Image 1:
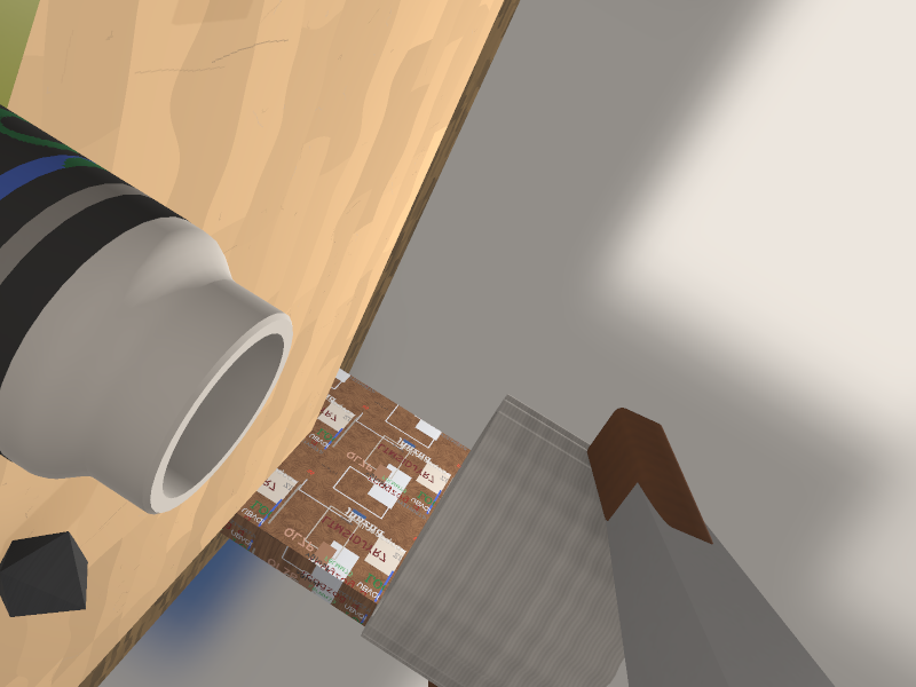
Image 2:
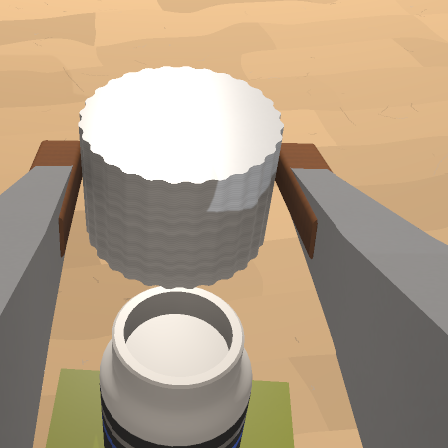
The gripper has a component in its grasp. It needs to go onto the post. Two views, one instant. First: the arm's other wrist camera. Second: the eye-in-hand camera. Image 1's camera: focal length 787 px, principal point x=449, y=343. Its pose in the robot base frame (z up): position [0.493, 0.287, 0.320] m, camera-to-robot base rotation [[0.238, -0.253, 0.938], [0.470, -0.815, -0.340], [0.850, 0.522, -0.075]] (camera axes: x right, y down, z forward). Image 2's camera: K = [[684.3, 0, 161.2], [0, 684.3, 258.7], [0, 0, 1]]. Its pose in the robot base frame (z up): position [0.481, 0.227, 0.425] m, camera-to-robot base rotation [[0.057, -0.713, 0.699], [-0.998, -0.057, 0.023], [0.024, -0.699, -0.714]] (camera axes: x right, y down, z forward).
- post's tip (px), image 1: x=227, y=415
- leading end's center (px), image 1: x=436, y=510
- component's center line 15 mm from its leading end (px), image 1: x=526, y=567
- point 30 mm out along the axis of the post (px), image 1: x=406, y=529
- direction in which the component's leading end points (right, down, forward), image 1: [-0.85, -0.52, 0.08]
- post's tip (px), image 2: x=178, y=331
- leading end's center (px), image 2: x=175, y=222
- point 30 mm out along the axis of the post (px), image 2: x=184, y=246
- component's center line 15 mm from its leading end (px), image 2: x=178, y=168
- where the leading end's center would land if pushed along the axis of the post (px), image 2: x=170, y=315
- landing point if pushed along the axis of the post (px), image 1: x=249, y=392
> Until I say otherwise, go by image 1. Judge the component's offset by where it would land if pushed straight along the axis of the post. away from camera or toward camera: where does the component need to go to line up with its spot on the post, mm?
toward camera, 3.1 mm
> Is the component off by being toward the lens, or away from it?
Away from the lens, 3.1 mm.
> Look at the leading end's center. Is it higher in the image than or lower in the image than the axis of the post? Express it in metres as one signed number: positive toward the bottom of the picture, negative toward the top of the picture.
-0.0044
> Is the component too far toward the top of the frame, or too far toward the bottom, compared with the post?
Too far toward the top
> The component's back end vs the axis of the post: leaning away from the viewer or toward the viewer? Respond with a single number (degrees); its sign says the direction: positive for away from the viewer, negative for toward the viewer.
0.0
